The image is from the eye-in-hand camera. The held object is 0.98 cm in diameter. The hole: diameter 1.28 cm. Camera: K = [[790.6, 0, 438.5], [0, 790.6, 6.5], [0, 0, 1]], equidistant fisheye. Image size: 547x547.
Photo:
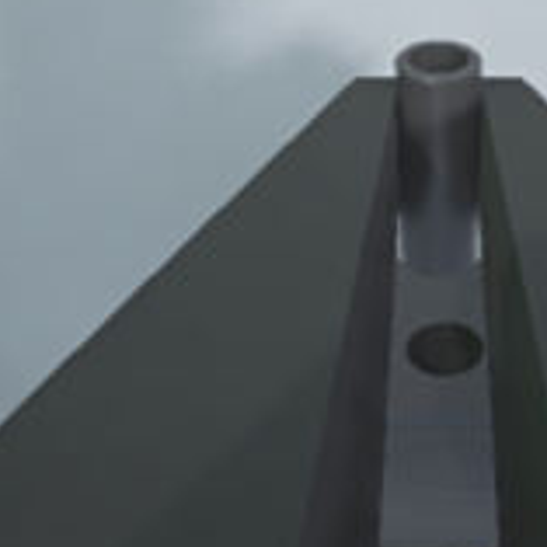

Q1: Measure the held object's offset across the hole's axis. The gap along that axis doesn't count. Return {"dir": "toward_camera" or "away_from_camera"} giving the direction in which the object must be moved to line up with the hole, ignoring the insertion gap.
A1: {"dir": "away_from_camera"}
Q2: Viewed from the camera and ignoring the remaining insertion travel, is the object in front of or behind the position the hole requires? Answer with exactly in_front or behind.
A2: in_front
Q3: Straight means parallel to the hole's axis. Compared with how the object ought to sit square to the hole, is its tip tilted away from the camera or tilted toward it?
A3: Away from the camera
